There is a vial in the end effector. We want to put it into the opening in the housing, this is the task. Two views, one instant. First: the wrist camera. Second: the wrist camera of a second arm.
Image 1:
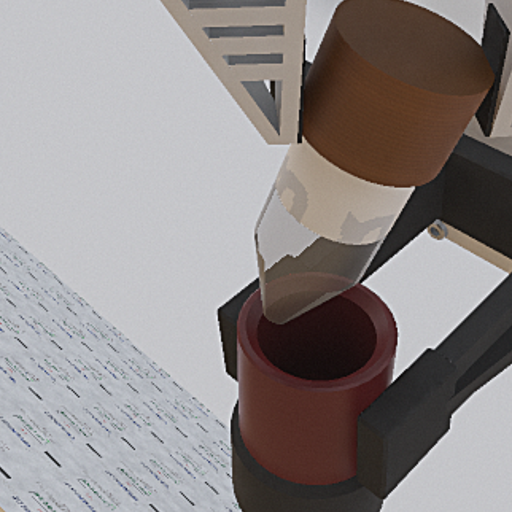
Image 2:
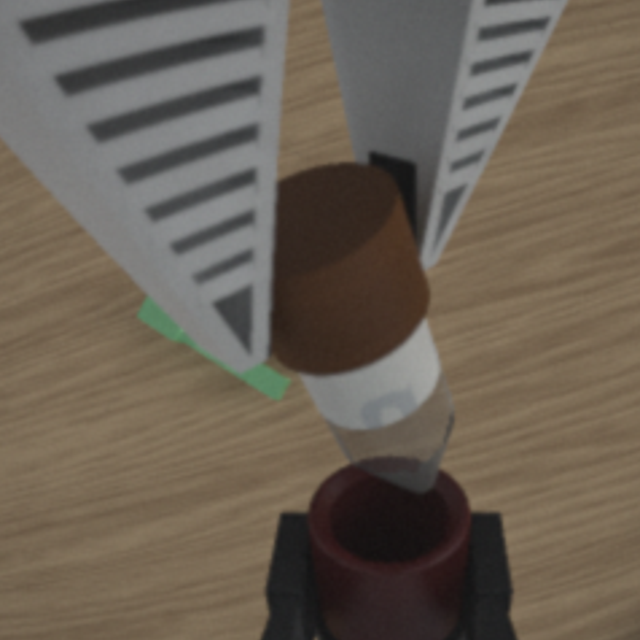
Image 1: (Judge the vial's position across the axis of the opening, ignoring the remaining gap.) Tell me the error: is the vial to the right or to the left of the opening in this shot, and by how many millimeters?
To the left, 6 millimeters
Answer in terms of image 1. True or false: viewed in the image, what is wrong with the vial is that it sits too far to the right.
False
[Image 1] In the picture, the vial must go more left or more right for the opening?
More right
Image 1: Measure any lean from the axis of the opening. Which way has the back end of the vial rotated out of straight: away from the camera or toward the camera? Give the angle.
Toward the camera, 2°
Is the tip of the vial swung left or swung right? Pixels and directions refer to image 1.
It's swung left.
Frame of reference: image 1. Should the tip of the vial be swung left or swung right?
It should be swung right.
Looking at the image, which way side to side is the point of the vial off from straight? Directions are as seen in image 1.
Left
